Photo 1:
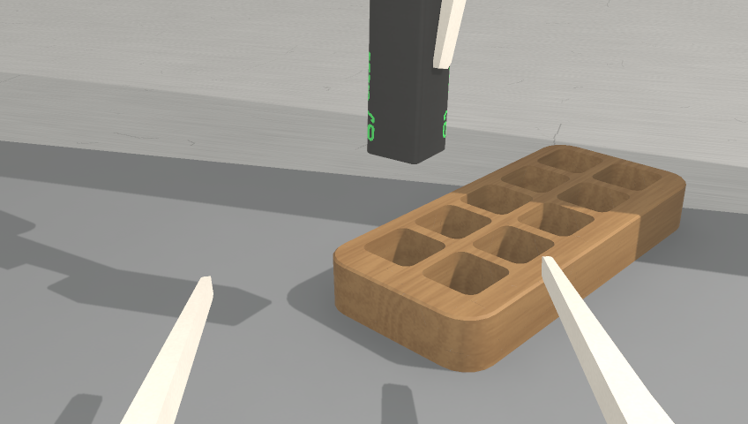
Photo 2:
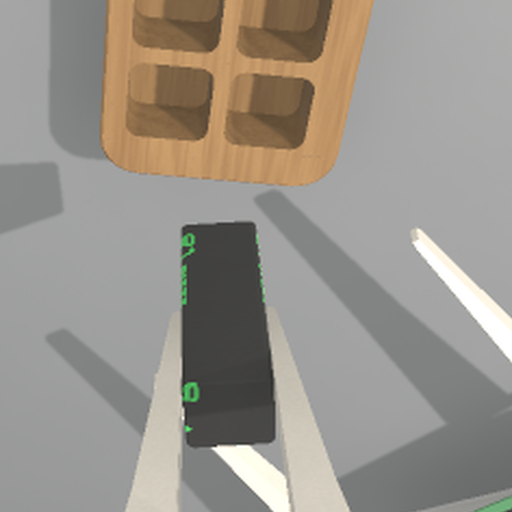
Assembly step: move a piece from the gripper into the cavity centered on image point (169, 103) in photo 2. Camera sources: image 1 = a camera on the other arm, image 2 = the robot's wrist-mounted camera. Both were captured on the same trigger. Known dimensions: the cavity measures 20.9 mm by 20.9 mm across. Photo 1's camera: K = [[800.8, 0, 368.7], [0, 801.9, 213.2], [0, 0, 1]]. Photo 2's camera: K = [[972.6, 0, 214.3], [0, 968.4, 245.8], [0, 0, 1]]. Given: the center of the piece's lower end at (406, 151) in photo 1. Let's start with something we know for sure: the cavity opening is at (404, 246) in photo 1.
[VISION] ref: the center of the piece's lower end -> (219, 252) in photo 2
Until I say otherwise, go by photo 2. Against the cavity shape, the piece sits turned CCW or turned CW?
CCW
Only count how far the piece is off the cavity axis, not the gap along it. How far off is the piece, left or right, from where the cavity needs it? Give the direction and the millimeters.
12 mm right
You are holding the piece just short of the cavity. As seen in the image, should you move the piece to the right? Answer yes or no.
No
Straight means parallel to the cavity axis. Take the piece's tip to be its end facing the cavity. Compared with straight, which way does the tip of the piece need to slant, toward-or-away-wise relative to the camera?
Toward the camera
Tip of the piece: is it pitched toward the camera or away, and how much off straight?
Away, 3°
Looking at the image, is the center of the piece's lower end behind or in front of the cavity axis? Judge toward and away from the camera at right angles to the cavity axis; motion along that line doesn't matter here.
behind
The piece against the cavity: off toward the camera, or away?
away
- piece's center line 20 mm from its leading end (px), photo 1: (408, 81)
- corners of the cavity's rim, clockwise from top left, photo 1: (359, 247), (402, 226), (450, 245), (407, 268)
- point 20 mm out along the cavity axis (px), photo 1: (404, 189)
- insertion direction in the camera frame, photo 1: [0.02, 0.90, 0.43]
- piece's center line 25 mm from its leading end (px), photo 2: (224, 323)
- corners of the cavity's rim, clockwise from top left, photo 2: (129, 61), (215, 69), (206, 142), (124, 135)
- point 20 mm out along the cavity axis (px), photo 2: (167, 146)
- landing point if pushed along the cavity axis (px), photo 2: (215, 155)
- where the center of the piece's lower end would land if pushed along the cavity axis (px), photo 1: (406, 276)
